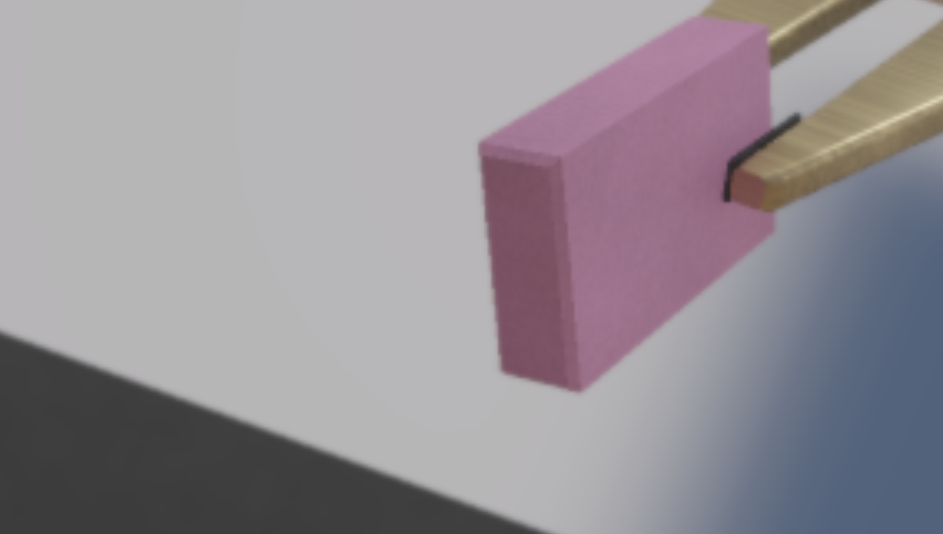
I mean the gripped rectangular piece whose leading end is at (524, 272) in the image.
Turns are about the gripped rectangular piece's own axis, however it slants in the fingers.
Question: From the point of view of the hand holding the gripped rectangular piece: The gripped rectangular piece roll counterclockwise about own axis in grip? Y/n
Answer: no

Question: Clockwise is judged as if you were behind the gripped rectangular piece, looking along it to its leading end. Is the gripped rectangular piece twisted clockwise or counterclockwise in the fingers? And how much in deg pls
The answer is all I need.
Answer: 12° clockwise

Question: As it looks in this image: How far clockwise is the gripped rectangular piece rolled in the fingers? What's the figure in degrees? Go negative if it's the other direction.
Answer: -12

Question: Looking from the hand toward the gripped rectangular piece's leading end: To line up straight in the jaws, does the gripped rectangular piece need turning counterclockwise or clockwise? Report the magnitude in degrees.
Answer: 12° counterclockwise
